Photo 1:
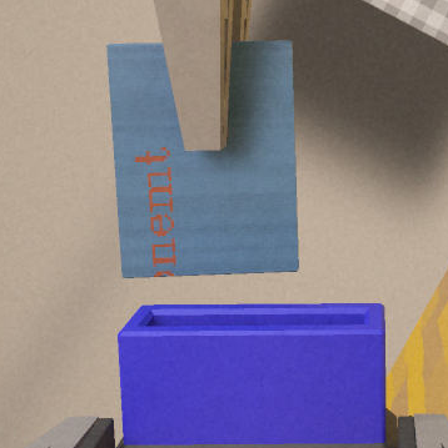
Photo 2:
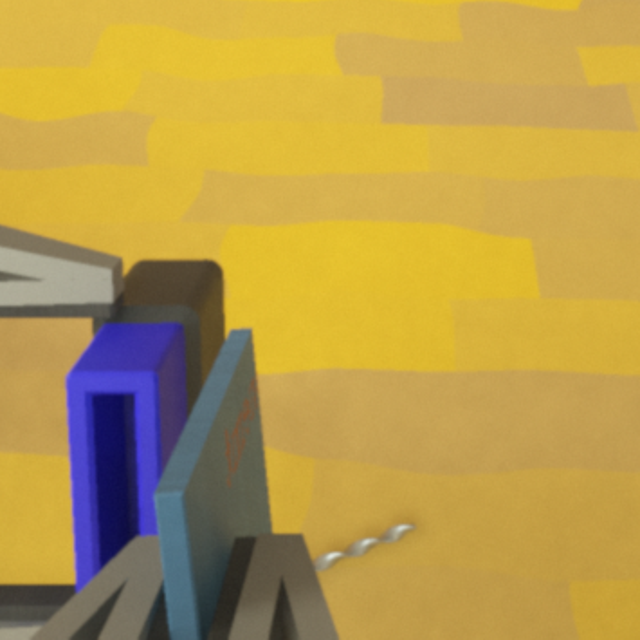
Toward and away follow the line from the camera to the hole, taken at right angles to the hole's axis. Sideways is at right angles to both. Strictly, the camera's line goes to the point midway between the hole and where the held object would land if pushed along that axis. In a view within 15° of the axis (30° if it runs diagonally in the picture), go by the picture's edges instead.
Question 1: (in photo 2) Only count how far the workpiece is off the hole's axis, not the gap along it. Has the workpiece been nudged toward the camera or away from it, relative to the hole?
Toward it
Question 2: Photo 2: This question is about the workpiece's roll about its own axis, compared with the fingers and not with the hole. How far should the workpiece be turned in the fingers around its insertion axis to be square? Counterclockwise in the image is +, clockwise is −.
-4°
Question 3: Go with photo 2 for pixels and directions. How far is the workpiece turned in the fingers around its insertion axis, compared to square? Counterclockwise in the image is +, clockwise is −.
4°
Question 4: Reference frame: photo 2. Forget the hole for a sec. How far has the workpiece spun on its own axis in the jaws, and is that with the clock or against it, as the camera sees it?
4 degrees against the clock
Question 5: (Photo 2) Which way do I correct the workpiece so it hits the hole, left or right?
left
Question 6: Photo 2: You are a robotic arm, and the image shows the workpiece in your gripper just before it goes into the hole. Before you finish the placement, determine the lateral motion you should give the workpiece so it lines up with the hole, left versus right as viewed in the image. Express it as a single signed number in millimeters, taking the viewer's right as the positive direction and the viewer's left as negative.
-10.0 mm
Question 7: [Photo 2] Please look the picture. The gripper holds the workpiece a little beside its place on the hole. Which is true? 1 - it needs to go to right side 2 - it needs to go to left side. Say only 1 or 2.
2
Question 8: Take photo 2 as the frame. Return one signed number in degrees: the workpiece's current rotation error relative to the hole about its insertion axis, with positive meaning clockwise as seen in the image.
-4
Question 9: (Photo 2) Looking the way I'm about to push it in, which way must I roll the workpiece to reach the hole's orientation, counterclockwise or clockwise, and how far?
Clockwise, 4°.
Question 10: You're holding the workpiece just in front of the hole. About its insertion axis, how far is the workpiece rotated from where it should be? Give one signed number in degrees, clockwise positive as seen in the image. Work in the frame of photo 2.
-4°
